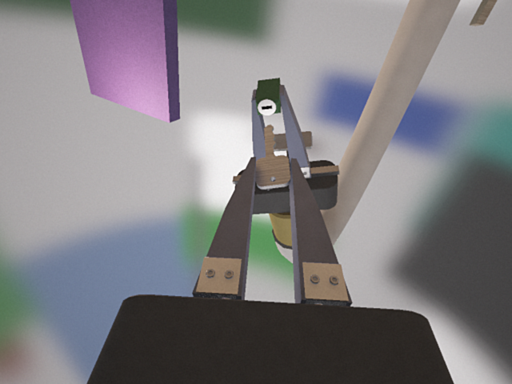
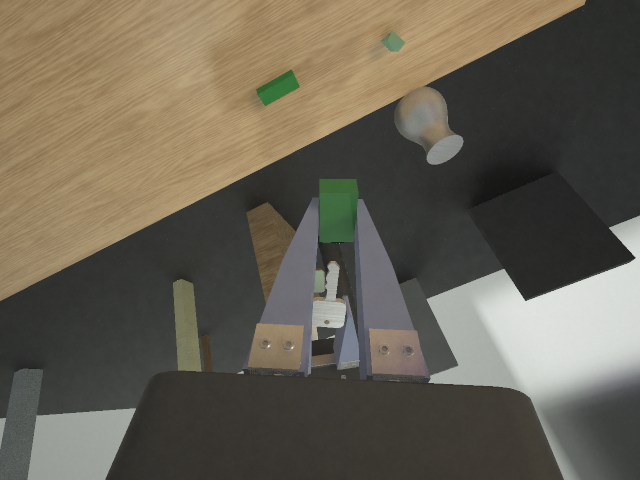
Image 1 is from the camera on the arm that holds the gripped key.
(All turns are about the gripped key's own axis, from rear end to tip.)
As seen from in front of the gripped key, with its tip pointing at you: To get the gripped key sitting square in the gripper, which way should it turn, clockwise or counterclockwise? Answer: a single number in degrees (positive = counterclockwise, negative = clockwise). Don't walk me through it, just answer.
12

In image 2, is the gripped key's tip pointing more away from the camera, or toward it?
Toward
